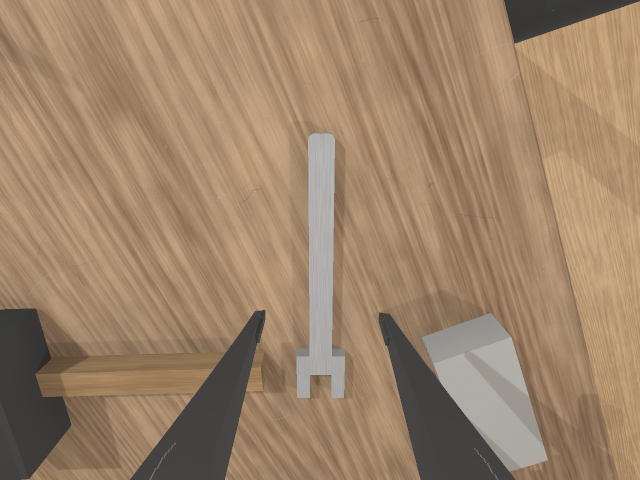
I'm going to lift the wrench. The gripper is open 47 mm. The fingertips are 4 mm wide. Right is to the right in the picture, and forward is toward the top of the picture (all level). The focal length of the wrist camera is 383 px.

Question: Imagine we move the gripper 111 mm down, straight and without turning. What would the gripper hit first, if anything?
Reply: Nothing

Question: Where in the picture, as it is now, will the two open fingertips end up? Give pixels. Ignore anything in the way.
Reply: [287, 232] and [355, 234]

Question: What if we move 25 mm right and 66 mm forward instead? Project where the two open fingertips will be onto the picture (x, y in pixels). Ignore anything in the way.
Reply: [326, 152] and [456, 155]

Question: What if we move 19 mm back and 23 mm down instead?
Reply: [273, 324] and [370, 326]

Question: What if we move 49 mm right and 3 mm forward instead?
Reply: [383, 308] and [496, 311]

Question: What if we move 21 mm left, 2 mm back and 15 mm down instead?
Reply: [224, 300] and [327, 302]

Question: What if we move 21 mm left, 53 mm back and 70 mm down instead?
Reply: [251, 332] and [325, 334]

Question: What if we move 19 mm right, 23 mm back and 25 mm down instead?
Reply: [312, 329] and [406, 331]

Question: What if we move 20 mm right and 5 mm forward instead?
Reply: [313, 303] and [427, 305]
